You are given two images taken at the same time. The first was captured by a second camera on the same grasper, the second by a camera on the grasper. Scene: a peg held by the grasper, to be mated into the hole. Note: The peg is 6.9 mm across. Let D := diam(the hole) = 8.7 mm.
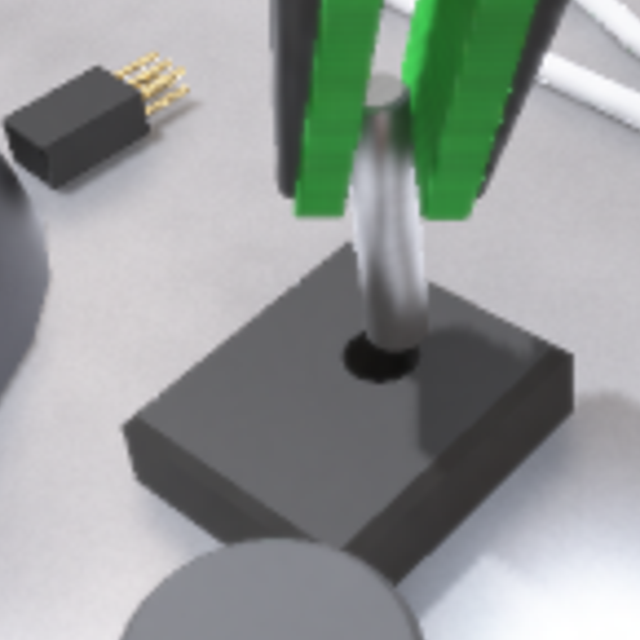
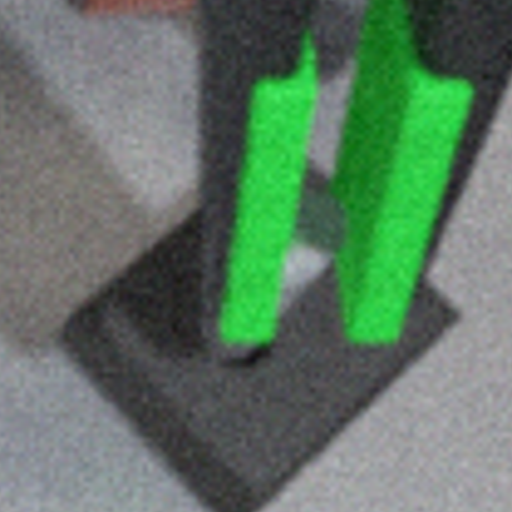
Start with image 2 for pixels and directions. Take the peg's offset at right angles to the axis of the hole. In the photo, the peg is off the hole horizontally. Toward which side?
The left side
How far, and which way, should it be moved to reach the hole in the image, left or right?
2.1 mm right
